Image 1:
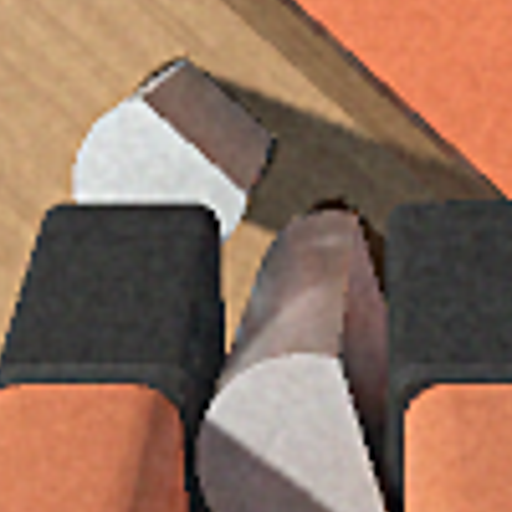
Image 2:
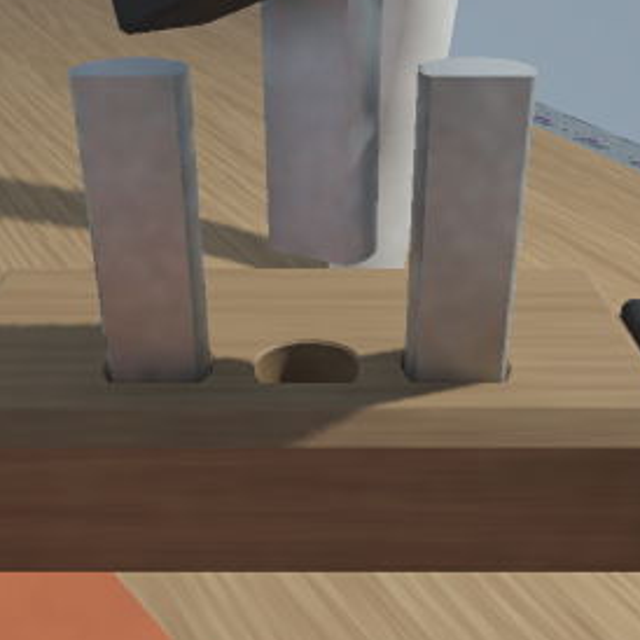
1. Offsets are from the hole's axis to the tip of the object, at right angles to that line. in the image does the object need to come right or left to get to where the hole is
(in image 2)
left
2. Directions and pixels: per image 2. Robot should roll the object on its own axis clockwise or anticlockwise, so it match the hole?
anticlockwise
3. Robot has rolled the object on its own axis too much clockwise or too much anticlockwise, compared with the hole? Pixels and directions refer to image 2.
clockwise
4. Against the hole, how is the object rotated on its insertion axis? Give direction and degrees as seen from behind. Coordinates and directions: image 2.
Clockwise 30.8°
